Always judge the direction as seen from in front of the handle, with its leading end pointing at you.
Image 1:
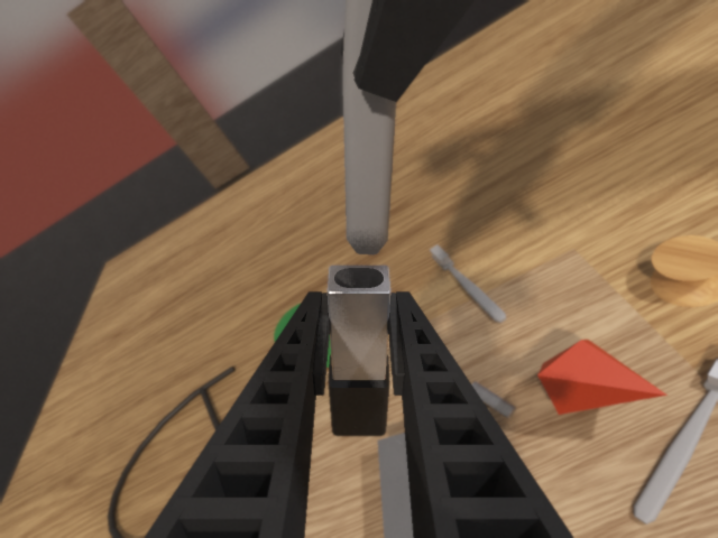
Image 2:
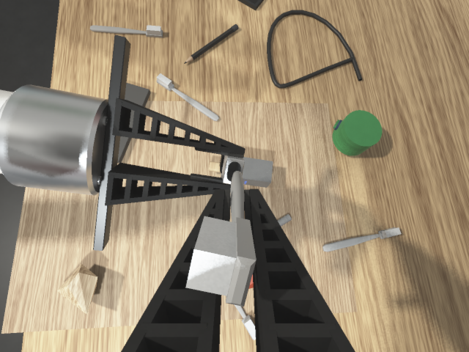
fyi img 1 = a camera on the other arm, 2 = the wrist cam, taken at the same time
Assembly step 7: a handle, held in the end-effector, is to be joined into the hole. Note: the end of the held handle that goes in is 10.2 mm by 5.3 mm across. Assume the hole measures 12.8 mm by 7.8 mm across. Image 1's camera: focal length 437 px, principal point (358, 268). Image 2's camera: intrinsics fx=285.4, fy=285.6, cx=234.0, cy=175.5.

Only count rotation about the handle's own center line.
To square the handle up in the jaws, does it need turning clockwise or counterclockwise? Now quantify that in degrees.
13° clockwise
